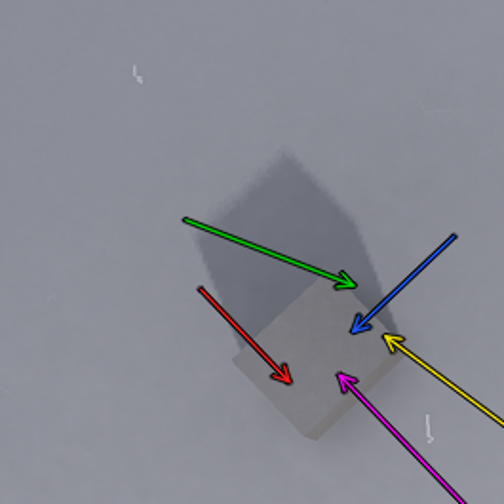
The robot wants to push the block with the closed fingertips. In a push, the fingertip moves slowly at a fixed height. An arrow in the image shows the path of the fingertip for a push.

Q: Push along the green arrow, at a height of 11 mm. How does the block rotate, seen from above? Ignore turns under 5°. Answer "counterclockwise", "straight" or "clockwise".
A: clockwise
